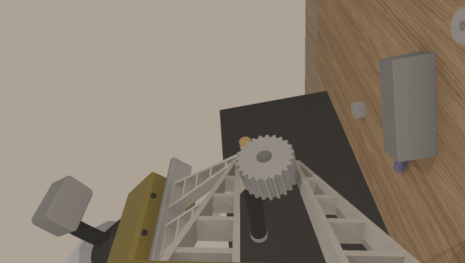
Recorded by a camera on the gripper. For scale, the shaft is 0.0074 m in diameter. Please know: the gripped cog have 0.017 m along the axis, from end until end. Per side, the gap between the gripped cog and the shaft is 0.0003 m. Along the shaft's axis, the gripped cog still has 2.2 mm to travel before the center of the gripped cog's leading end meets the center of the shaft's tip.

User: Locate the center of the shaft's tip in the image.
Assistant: [245, 140]
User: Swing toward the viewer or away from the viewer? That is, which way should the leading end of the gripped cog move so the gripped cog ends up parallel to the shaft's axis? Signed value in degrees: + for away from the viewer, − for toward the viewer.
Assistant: +0.3
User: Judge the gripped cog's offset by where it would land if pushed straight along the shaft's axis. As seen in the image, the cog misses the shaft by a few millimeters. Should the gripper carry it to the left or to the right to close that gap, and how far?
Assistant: To the left, 11.9 mm
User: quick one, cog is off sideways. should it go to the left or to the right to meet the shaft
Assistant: to the left
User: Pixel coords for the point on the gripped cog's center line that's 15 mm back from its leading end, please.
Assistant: [264, 158]
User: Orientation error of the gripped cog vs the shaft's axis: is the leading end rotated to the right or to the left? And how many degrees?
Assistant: Right, 7.9°
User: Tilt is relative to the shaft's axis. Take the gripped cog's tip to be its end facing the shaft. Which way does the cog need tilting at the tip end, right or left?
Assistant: Left
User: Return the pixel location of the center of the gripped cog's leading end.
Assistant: [270, 176]
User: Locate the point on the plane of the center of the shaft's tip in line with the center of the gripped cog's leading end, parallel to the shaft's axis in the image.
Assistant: [270, 178]
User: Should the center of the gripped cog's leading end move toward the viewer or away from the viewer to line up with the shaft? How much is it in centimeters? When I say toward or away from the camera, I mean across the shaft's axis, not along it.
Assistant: Away, 3.02 cm
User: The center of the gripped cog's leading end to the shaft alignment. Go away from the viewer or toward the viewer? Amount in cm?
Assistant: Away, 3.02 cm
